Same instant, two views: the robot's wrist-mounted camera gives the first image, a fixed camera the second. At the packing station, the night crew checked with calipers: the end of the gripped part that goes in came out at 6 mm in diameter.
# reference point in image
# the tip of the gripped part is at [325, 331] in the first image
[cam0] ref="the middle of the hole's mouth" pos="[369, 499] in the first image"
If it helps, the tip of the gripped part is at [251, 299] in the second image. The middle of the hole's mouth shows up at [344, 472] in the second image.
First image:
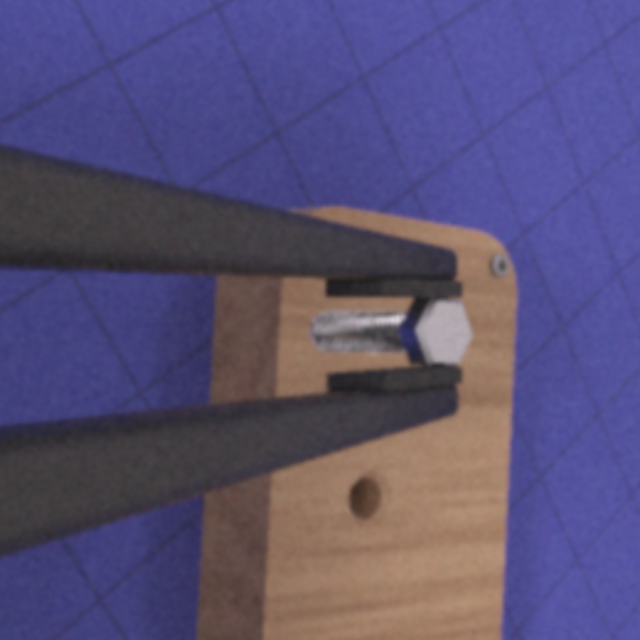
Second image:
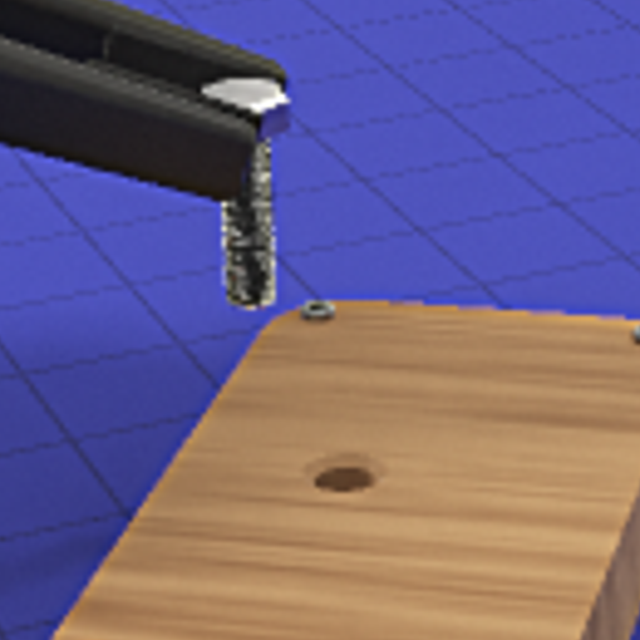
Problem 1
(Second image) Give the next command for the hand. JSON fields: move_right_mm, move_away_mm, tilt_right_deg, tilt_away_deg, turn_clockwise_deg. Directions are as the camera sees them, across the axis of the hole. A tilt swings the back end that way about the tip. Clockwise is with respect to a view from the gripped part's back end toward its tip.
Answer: {"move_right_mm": 9.4, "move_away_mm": -29.4, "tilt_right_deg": -1, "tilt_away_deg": 0, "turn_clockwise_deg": 0}
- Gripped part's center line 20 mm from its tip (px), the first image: [422, 332]
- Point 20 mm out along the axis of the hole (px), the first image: [461, 508]
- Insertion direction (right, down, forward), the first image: [-0.81, -0.01, 0.58]
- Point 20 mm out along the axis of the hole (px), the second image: [337, 300]
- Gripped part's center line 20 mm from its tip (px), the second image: [243, 133]
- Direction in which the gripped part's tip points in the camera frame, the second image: [0.03, 0.85, 0.52]
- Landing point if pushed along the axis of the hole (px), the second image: [255, 362]
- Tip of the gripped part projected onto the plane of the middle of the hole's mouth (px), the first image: [289, 331]
